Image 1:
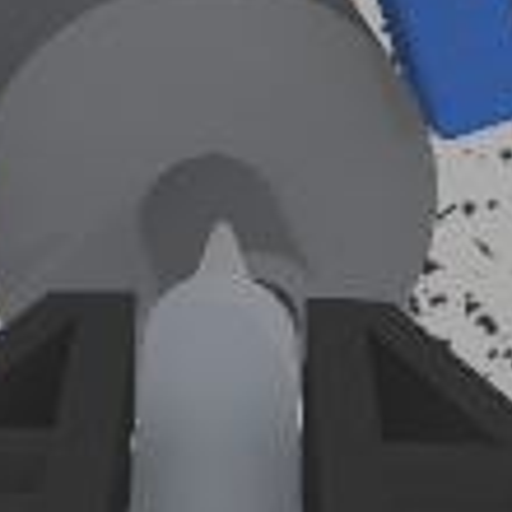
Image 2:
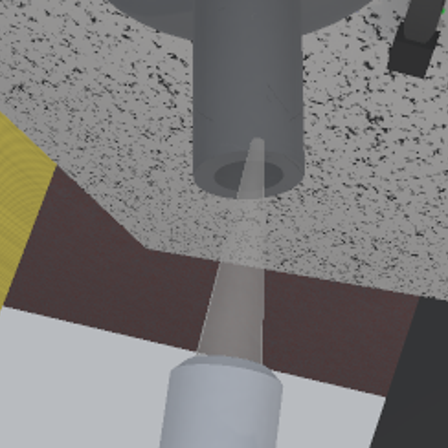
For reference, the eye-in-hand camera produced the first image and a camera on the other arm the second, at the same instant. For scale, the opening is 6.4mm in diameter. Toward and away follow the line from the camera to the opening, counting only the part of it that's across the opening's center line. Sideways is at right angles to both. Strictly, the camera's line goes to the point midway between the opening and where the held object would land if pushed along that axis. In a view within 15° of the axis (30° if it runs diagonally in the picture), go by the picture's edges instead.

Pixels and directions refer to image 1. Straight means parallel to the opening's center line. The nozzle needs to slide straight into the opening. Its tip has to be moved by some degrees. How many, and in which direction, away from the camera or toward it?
3 degrees, toward the camera.

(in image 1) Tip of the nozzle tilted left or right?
Right

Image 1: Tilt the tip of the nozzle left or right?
Left

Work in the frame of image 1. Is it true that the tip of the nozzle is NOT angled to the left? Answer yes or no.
yes

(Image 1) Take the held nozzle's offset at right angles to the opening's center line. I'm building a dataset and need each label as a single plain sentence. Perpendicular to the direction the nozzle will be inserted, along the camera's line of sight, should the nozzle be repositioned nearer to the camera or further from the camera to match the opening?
It should be repositioned further from the camera.
